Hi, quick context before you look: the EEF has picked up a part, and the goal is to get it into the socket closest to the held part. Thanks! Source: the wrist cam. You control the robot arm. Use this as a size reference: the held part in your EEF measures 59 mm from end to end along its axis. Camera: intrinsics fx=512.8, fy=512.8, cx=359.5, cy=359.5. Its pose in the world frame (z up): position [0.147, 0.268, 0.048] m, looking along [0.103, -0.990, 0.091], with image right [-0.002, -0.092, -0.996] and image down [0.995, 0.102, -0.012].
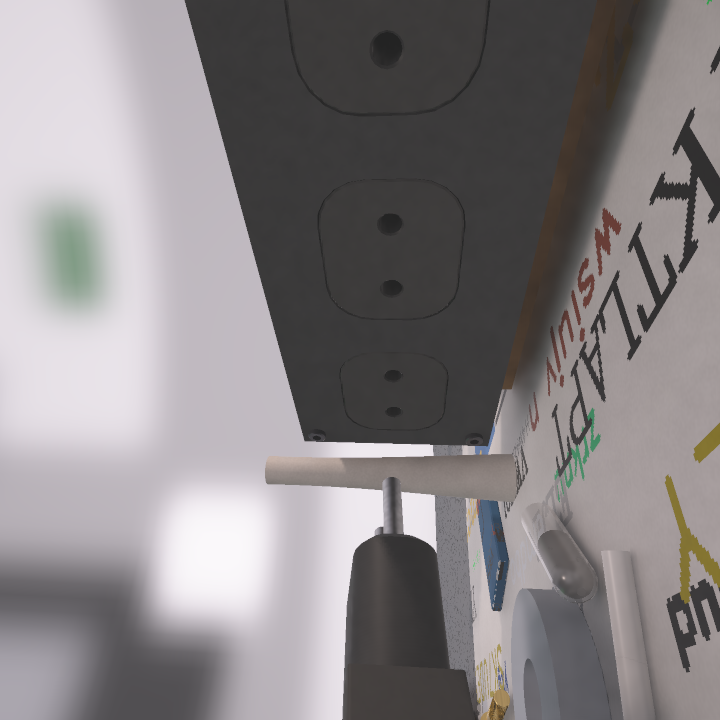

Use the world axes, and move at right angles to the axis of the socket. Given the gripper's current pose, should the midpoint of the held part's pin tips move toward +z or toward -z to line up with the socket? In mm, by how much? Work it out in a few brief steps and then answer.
Move to the right ≈ 0.8 mm, along [0.02, -0.02, -1.00]
Move further from the camera ≈ 9.3 mm, along [0.72, -0.69, 0.03]
z: 0.8 × -1.0 + 9.3 × 0.03 = -0.5 mm
=> 0.5 mm -z
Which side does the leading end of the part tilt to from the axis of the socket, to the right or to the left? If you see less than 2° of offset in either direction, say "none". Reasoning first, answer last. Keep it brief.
Leading end at (387, 506)
30 mm back along its center line: (390, 627)
If it were straight, that would be at (382, 640)
The difference has a component of 8.1 px to the right
At about 4.82 px/mm, that's 8.1 / 4.82 = 1.7 mm
Its rear end leans asin(1.7 / 30) = 3° that way, so its leading end points to the left
=> Left
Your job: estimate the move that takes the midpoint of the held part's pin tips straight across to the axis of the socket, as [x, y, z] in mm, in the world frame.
[6.7, -6.4, -0.5]
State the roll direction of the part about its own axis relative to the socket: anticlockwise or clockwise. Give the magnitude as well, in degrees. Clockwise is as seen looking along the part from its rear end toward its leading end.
8° clockwise
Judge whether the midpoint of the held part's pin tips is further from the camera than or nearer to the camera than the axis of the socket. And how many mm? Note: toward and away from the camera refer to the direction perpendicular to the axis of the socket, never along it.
9.3 mm nearer
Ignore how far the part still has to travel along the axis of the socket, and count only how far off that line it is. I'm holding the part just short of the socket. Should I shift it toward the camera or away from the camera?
I should shift it away from the camera.
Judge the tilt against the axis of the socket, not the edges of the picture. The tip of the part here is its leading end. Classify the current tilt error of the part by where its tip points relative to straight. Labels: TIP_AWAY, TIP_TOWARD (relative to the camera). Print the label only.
TIP_AWAY
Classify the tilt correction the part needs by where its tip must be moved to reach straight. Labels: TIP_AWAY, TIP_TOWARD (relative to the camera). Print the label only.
TIP_TOWARD
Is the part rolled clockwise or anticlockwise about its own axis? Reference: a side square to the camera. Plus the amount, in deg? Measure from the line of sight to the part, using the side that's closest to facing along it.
8° clockwise
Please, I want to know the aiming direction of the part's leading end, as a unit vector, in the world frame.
[-0.50, -0.87, 0.06]
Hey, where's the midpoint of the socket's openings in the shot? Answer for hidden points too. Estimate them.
(393, 395)
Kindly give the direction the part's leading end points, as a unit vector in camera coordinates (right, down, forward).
[0.02, -0.58, 0.81]
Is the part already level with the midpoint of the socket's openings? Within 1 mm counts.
No
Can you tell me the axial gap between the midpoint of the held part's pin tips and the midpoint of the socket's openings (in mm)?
41.8
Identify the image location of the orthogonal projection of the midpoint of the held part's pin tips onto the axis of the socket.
(389, 522)
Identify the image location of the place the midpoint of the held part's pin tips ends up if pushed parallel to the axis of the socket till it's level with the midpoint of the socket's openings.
(391, 376)
